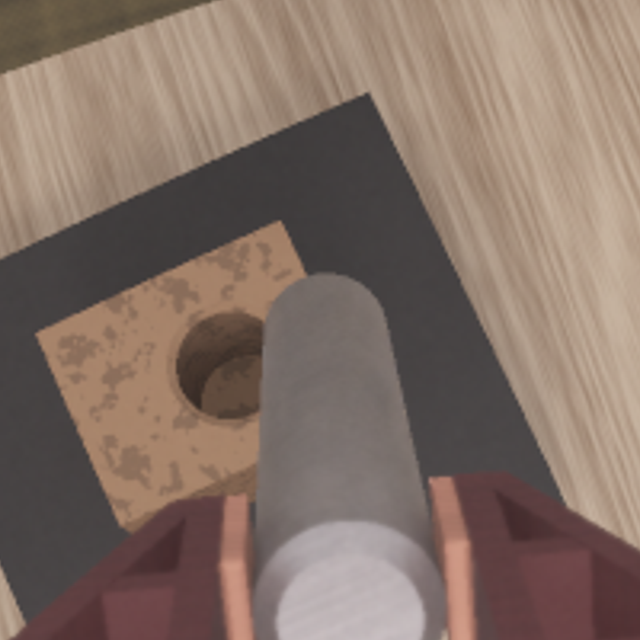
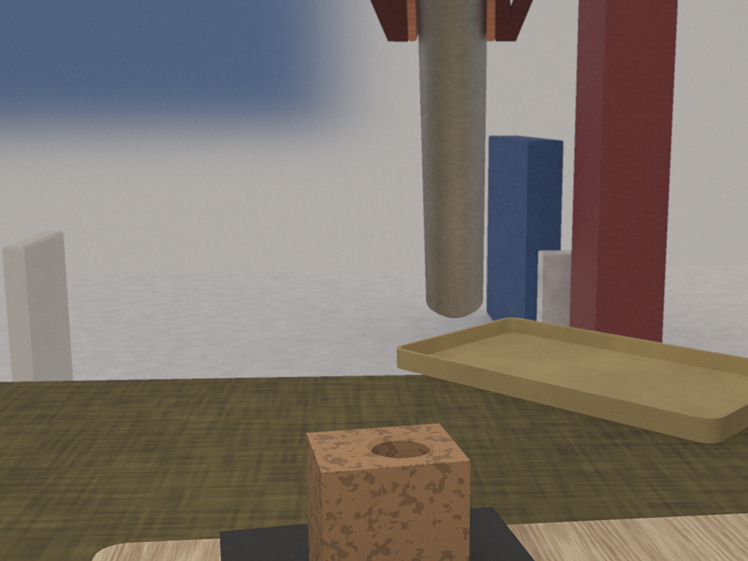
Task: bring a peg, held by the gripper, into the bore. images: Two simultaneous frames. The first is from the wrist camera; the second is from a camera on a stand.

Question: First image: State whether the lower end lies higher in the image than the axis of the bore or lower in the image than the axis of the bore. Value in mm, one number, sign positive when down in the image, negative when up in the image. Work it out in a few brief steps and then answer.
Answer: Lower end at [325, 329], bore at [230, 363]
Gap along the axis ≈ 43.2 mm
Pushed straight in, it lands at [335, 385]
Its miss has a component of 22.5 px down in the image
Scale that way ≈ 6.47 px/mm
Offset = 22.5 / 6.47 = 3.5 mm
Answer: 3.5

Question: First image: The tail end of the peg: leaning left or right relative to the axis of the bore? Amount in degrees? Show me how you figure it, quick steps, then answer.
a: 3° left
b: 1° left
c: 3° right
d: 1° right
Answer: Lower end at [325, 329]
50 mm back along its center line: [335, 453]
If it were straight, that would be at [307, 230]
The difference has a component of 27.7 px right
At about 9.97 px/mm, that's 27.7 / 9.97 = 2.8 mm
Its tail end leans asin(2.8 / 50) = 3° that way, so its lower end points left
Answer: c

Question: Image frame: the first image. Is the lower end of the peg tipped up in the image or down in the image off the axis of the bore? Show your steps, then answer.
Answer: Lower end at [325, 329]
50 mm back along its center line: [335, 453]
If it were straight, that would be at [307, 230]
The difference has a component of 213.1 px down in the image
At about 9.76 px/mm, that's 213.1 / 9.76 = 21.8 mm
Its tail end leans asin(21.8 / 50) = 26° that way, so its lower end points up in the image
Answer: up
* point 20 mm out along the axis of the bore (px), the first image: [217, 338]
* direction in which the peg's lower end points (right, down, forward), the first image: [-0.07, -0.39, 0.92]
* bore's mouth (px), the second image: [400, 446]
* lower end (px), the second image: [454, 305]
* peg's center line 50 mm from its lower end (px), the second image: [453, 142]
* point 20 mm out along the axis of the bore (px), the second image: [400, 379]
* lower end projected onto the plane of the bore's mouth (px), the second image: [453, 454]
